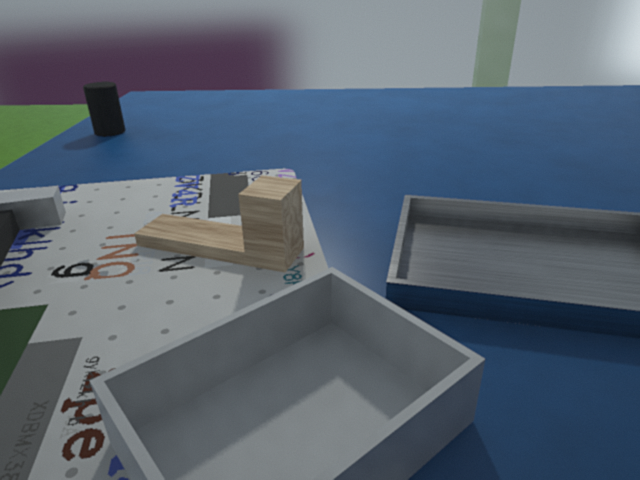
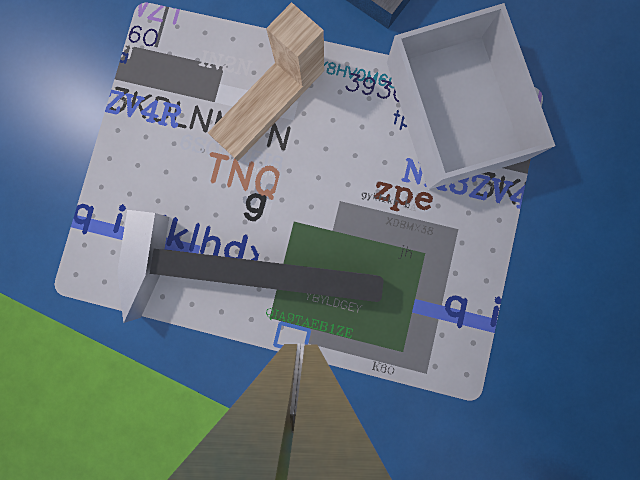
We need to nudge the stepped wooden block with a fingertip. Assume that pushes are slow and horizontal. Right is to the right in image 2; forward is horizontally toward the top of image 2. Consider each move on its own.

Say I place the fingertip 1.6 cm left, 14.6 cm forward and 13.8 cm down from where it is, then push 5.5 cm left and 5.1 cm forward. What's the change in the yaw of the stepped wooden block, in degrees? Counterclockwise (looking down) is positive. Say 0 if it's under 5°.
-52

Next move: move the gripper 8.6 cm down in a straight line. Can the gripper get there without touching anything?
Yes

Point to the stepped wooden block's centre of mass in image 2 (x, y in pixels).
[281, 75]

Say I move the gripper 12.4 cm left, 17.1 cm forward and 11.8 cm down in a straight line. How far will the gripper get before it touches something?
All the way

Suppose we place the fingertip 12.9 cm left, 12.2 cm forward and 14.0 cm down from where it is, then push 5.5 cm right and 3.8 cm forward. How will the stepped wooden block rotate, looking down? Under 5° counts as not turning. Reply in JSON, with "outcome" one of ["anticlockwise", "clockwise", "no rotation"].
{"outcome": "no rotation"}

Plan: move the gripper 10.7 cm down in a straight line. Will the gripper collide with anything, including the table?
No
